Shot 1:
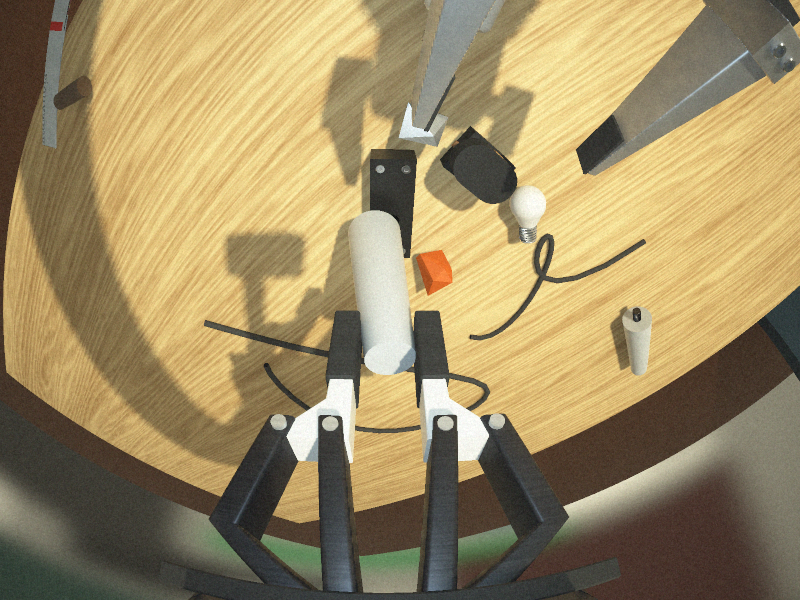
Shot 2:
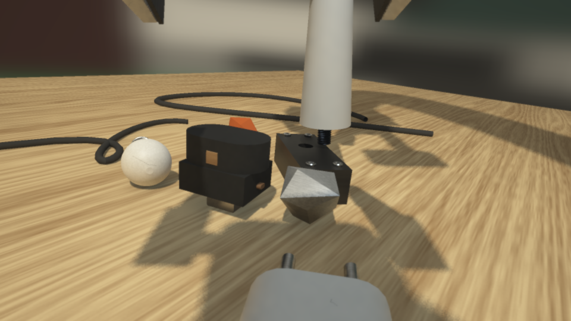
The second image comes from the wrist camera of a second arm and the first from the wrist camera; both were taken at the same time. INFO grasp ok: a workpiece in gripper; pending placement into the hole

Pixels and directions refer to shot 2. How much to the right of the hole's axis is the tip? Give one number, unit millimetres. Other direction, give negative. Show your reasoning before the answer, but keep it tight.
Tip at [323, 143], hole at [305, 145]
Gap along the axis ≈ 1.5 mm
Pushed straight in, it lands at [323, 145]
Its miss has a component of 17.7 px to the right
Scale that way ≈ 1.76 px/mm
Offset = 17.7 / 1.76 = 10.1 mm
Answer: 10.1
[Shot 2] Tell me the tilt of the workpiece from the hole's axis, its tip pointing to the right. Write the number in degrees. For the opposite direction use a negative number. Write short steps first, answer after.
Tip at [323, 143]
50 mm back along its center line: [328, 52]
If it were straight, that would be at [335, 52]
The difference has a component of 7.2 px to the left
At about 1.91 px/mm, that's 7.2 / 1.91 = 3.8 mm
Its rear end leans asin(3.8 / 50) = 4° that way, so its tip points to the right
Answer: 4
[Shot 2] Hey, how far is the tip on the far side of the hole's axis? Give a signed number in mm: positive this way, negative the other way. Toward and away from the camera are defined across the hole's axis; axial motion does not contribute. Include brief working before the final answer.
Shot 2: tip at [323, 143], hole at [305, 145]
Shot 1: tip at [372, 223], hole at [391, 221]
Let g be the gap along the axis, d the offset away from shot 2's camera, and s the offset to the right in shot 2
s ≈ 10.1 mm
In shot 2 it looks 2.5 mm out along the axis: 0.96 g + 0.28 d - 0.01 s = 2.5
In shot 1 it looks 0.5 mm out along the axis: 0.48 g + 0.81 d - 0.35 s = 0.5
Solving: g = 1.5 mm, d = 4.1 mm
Answer: 4.1
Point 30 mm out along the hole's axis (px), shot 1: [393, 249]
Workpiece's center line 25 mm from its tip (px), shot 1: [375, 246]
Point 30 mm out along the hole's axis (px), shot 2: [311, 92]
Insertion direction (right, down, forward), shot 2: [-0.09, 0.94, 0.32]
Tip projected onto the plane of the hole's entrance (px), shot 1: [373, 222]
